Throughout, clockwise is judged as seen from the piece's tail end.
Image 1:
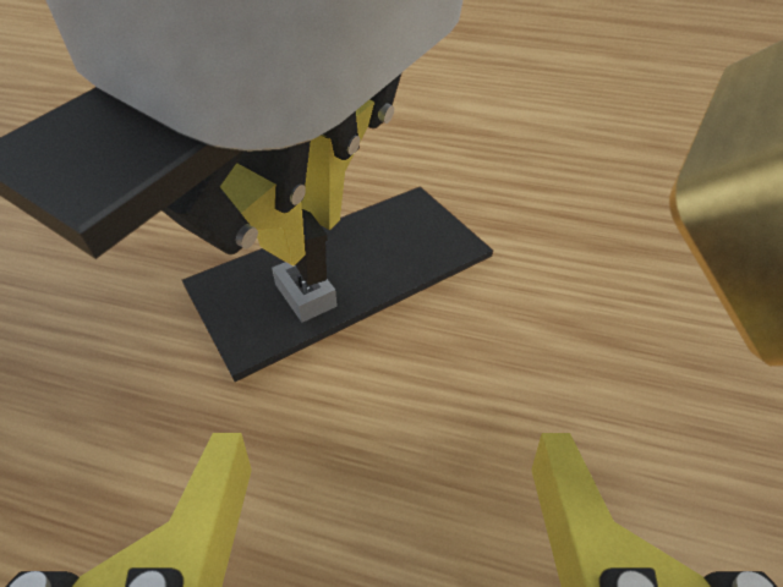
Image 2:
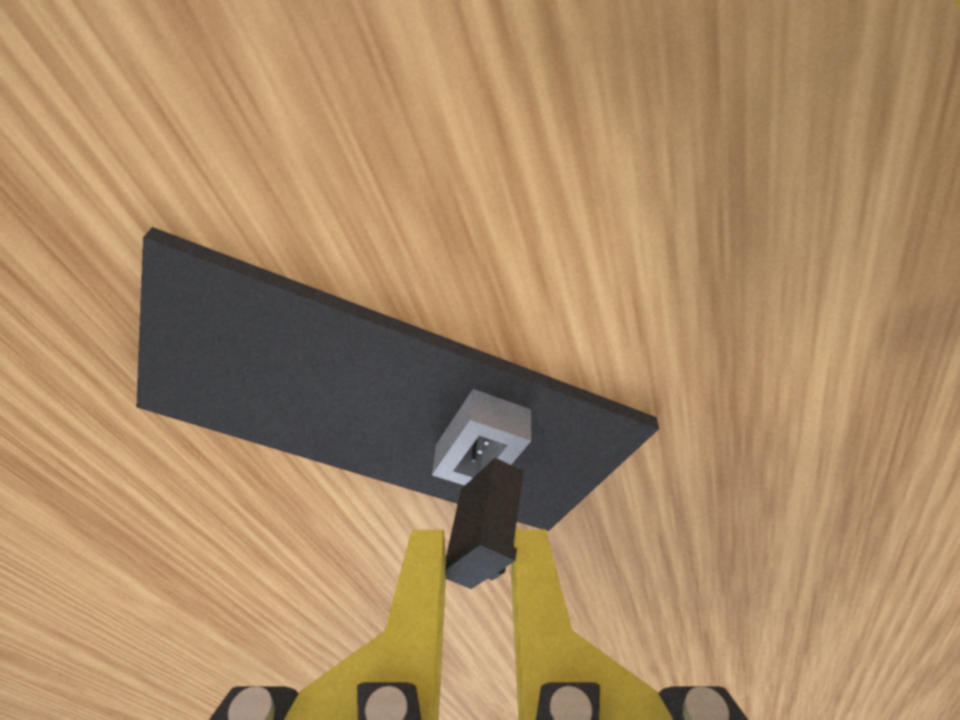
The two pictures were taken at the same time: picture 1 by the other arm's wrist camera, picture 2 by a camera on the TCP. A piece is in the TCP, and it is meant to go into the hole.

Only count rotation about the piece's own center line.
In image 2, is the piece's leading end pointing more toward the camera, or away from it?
Away

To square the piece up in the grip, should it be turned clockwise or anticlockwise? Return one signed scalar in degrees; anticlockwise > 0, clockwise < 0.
29
